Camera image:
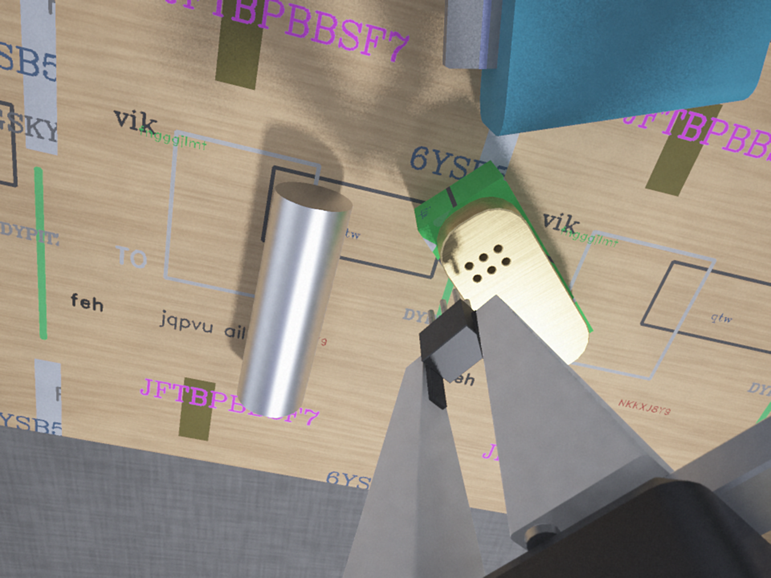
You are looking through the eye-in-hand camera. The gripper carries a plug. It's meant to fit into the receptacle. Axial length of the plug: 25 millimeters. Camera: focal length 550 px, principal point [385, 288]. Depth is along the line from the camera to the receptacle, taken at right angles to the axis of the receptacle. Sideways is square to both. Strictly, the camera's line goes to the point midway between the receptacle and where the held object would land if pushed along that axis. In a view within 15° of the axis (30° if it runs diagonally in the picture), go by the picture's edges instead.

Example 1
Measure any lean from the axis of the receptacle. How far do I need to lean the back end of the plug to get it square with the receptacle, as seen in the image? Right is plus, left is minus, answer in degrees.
2°
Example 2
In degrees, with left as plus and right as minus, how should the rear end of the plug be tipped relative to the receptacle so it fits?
-2°
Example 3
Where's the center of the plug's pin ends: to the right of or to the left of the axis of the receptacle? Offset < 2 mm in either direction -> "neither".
Left
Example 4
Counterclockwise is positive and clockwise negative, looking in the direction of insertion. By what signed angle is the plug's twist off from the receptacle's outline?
+13°
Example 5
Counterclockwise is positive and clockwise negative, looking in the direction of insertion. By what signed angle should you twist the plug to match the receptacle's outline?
-13°
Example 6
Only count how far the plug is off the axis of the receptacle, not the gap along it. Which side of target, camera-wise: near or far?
Far.
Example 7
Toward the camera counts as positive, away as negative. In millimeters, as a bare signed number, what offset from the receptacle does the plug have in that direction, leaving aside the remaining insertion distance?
-5.9
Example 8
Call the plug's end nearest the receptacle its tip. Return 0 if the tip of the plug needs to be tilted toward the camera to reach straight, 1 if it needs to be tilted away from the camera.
1
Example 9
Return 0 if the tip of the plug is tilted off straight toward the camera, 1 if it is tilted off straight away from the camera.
0
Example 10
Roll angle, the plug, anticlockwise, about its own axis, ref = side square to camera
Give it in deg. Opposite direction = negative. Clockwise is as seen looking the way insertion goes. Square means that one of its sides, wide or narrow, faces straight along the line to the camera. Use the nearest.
+34
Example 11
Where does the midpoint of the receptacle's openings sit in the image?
[487, 264]
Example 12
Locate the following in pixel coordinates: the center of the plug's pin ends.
[448, 306]
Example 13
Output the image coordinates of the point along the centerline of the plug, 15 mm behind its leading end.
[454, 334]
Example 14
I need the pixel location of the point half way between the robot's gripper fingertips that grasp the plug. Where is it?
[455, 335]
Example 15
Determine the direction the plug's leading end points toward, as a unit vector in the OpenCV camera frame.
[0.00, -0.50, 0.87]
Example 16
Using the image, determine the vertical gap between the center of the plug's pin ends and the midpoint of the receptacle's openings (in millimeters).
7.5 mm
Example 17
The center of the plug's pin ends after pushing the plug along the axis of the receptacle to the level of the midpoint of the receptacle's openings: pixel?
[446, 295]
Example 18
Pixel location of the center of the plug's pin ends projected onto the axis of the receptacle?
[492, 274]
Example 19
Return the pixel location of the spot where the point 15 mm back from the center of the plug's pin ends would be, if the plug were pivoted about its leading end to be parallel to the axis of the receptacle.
[454, 331]
